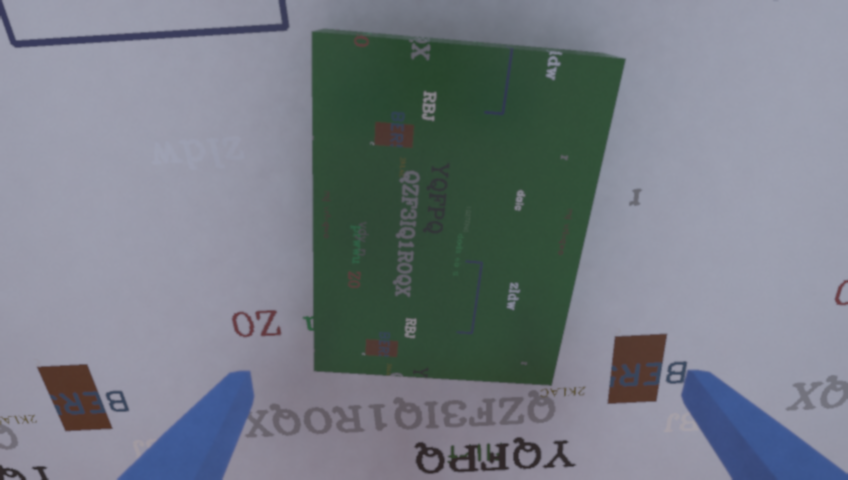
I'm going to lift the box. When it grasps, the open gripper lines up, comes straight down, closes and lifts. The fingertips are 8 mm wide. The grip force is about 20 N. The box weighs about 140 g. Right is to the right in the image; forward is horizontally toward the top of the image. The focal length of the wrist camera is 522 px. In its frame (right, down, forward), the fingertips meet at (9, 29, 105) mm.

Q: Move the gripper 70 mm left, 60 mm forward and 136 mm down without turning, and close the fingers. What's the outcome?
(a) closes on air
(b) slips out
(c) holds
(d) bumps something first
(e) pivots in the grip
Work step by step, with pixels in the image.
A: Open fingertips: (155, 33) and (378, 33)
Their height above the table: 20 mm
Way in: a finger hits the box at (376, 36).
Answer: d

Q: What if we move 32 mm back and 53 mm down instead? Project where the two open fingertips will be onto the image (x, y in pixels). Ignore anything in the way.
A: (314, 353) and (586, 352)

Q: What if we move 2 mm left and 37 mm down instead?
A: (286, 292) and (614, 292)

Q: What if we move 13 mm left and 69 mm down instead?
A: (274, 242) and (544, 242)
